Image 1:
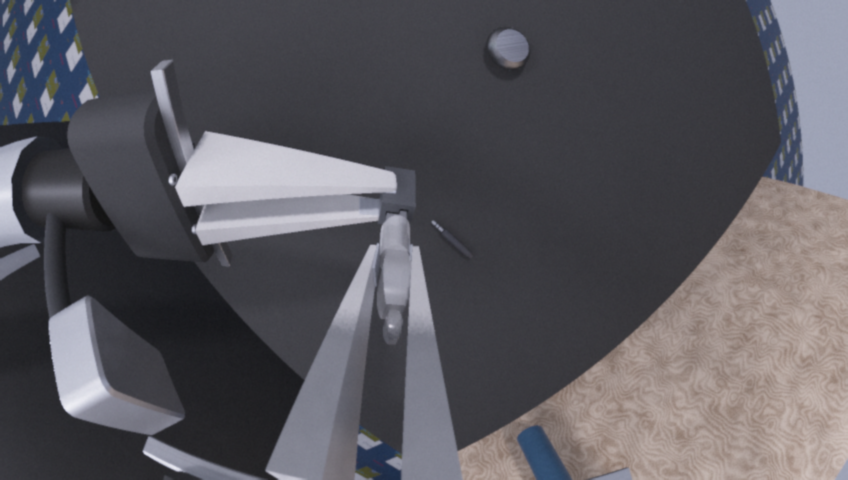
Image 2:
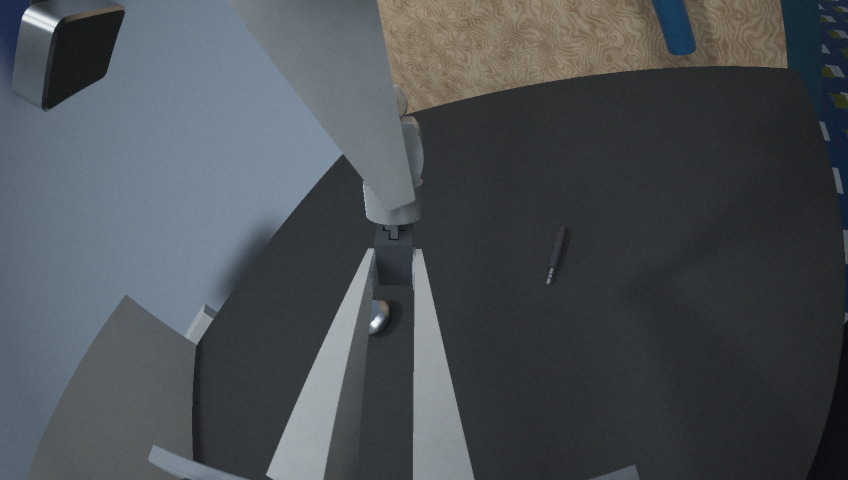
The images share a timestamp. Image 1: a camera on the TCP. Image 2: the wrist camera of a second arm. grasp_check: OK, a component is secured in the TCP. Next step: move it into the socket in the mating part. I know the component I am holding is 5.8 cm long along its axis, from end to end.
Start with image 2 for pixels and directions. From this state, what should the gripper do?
It's lined up and straight, so slide it straight in.

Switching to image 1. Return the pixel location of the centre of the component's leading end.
[395, 216]

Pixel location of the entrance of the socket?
[396, 215]

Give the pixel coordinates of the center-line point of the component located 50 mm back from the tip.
[392, 321]

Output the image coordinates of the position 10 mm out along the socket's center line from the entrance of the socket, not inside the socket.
[395, 233]

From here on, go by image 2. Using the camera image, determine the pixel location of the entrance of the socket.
[394, 232]

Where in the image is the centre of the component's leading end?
[395, 232]

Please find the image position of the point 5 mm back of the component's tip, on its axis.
[394, 222]

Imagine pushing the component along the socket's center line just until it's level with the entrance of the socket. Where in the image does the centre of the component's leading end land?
[395, 232]

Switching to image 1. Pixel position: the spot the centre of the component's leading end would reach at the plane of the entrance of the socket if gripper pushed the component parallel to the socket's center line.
[395, 215]
